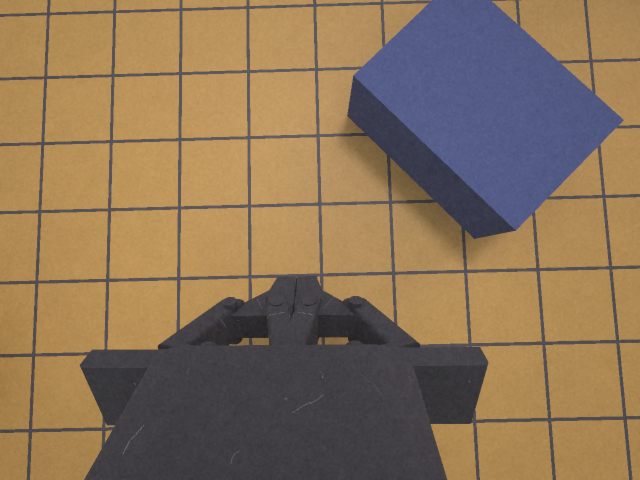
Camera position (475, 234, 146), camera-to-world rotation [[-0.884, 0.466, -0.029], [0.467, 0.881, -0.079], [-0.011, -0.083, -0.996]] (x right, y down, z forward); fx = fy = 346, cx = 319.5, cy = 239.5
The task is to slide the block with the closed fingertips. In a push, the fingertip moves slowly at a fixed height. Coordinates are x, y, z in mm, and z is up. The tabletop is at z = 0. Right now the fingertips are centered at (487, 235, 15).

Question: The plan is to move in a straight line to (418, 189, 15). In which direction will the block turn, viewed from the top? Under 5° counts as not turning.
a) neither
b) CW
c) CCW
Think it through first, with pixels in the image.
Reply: The push goes from (297, 286) to (399, 100).
In the image, it goes mostly up.
The center of mass is at (468, 117).
The push's line passes left of the center of mass.
Pushing up, left of the center of mass, turns it clockwise.
Answer: b
